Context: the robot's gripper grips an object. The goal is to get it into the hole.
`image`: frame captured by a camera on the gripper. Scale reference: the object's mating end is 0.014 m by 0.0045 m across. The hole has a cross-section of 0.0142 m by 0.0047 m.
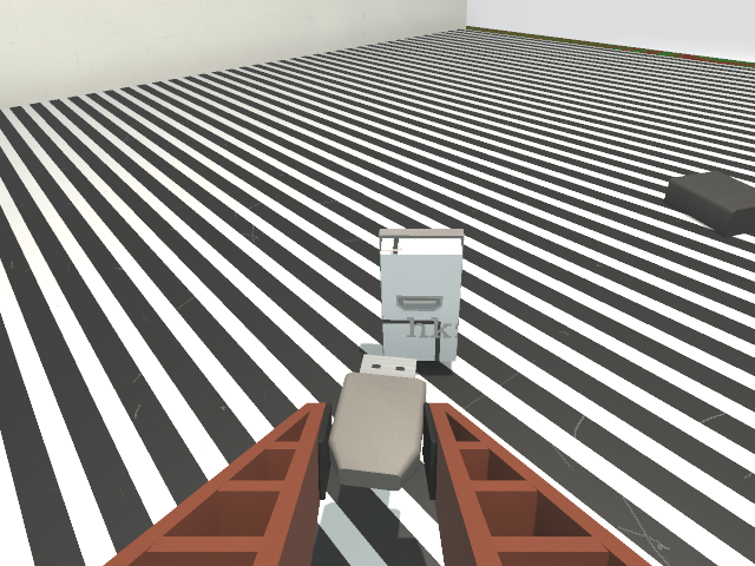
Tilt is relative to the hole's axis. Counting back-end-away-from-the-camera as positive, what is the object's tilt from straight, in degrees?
3 degrees
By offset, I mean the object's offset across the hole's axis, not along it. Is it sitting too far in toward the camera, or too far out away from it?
Too far in toward the camera
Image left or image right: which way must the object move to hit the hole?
Image right
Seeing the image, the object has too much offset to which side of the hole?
The left
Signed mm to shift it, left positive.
-8.1 mm
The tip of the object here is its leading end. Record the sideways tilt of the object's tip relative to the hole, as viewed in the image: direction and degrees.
Right, 4°
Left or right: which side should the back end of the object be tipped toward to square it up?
Right
